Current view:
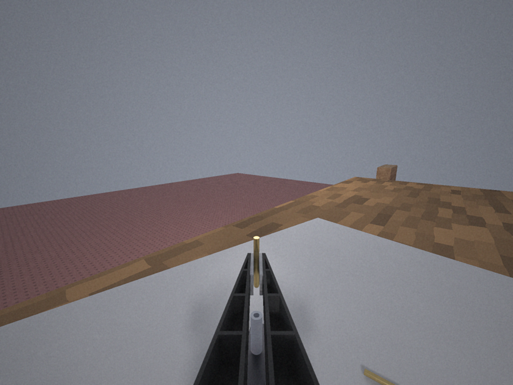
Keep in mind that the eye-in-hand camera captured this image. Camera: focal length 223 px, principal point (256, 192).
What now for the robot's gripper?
Shift the grasped part 1.9 mm nearer to the camera. Then push it straight in.
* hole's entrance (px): (256, 315)
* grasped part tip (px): (256, 287)
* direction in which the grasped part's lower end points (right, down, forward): [0.00, 0.97, 0.24]
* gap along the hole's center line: 25.5 mm
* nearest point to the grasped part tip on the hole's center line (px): (256, 288)
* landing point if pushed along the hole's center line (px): (256, 313)
